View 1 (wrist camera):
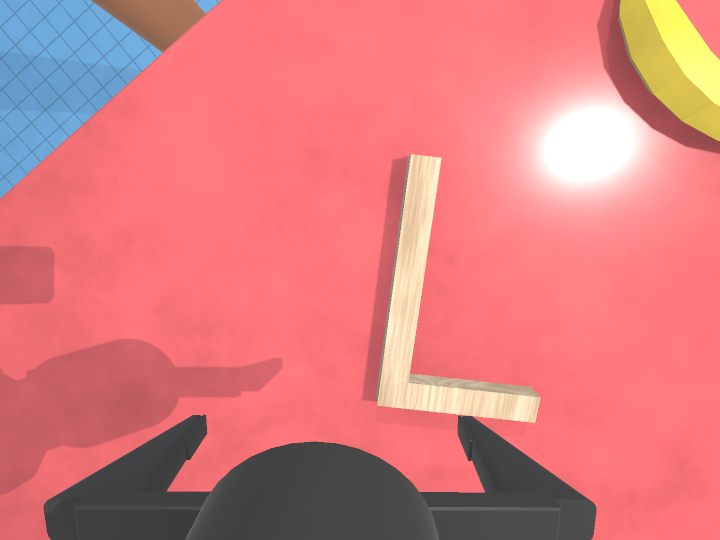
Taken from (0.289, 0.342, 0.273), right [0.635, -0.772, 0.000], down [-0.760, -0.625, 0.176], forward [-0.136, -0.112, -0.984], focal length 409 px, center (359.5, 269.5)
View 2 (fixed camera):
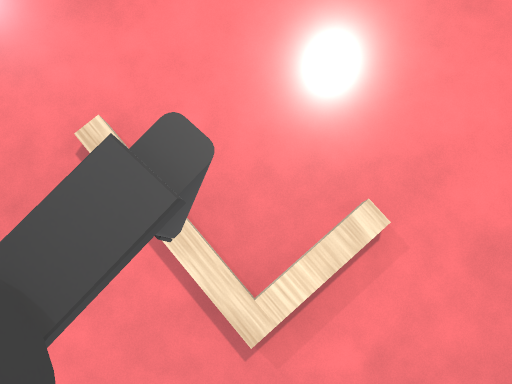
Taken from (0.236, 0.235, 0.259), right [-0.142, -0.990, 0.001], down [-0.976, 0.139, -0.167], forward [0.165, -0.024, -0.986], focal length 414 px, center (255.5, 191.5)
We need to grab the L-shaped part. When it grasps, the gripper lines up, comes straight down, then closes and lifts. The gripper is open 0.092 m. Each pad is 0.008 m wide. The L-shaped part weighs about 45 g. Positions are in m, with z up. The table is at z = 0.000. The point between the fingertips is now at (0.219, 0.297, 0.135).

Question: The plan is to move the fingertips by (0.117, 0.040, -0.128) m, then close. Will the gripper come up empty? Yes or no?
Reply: Yes

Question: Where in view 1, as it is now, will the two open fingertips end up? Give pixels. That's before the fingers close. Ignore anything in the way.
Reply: (338, 142) and (485, 142)
